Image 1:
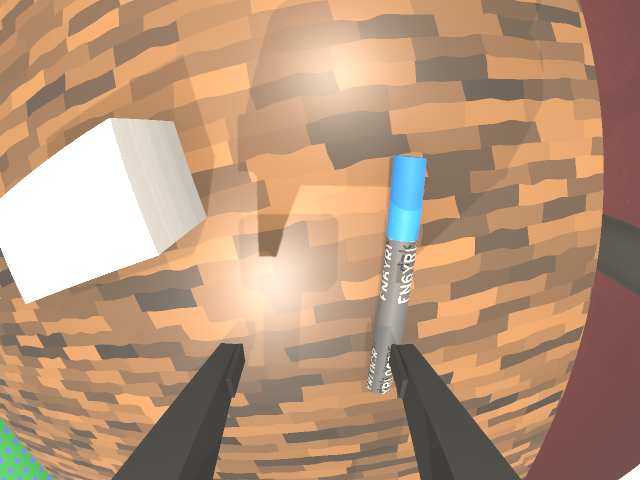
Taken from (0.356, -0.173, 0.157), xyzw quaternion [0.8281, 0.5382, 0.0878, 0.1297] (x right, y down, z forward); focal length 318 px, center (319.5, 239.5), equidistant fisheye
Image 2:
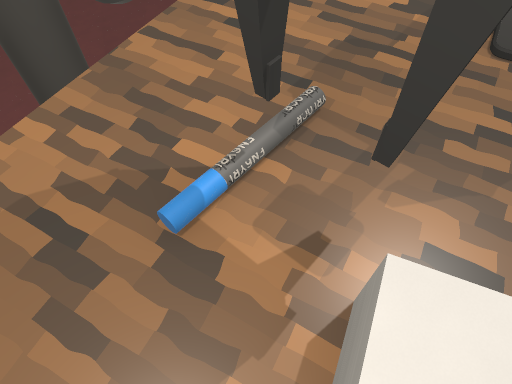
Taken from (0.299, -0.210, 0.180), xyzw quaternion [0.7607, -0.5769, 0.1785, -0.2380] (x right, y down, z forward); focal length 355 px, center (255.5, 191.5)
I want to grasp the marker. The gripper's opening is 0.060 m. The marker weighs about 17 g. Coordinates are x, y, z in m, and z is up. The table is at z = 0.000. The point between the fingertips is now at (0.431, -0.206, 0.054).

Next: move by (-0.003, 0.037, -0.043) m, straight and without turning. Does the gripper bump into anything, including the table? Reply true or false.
false
